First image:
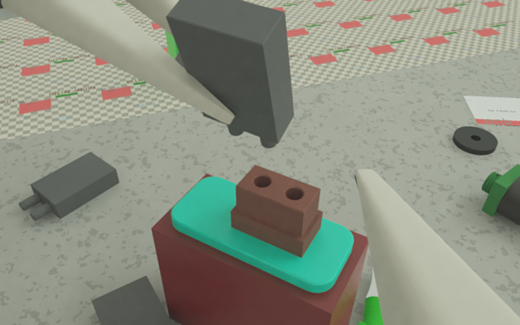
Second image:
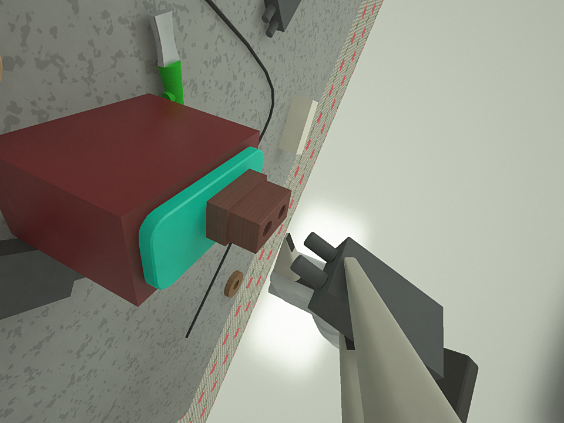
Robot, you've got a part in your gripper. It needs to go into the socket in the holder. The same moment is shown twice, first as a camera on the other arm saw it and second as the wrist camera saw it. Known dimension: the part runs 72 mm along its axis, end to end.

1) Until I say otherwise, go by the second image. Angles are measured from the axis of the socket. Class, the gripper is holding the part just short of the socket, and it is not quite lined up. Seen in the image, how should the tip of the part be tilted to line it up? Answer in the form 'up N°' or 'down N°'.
down 14°

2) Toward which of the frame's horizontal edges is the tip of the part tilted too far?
Toward the top edge

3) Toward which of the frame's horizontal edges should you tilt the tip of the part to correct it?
Toward the bottom edge

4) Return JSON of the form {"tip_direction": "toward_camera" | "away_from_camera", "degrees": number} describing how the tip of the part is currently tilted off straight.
{"tip_direction": "toward_camera", "degrees": 17}

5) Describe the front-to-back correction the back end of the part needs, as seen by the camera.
Leaning toward the camera

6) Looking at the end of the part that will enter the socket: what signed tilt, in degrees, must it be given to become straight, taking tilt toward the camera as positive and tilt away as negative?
-17°

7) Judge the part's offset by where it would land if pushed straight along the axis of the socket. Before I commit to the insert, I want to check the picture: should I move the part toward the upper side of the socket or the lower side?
Move it toward the upper side in the picture.

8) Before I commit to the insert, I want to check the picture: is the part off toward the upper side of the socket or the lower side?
It's off toward the lower side in the picture.

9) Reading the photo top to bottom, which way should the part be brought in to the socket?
Toward the top

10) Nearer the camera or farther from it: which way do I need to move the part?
Farther from it.
